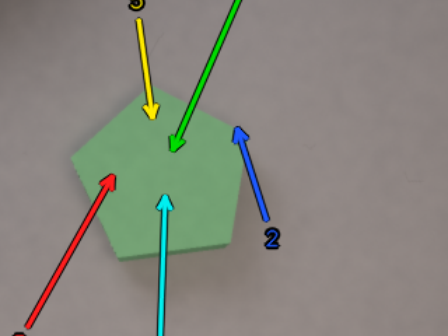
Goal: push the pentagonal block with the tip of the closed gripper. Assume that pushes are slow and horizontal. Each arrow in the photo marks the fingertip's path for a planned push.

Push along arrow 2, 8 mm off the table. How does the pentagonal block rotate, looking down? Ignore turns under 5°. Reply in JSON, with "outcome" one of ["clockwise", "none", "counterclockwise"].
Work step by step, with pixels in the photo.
The push goes from (266, 219) to (237, 129).
In the photo, it goes mostly up.
The center of mass is at (162, 179).
The push's line passes right of the center of mass.
Pushing up, right of the center of mass, turns it counterclockwise.
Answer: {"outcome": "counterclockwise"}
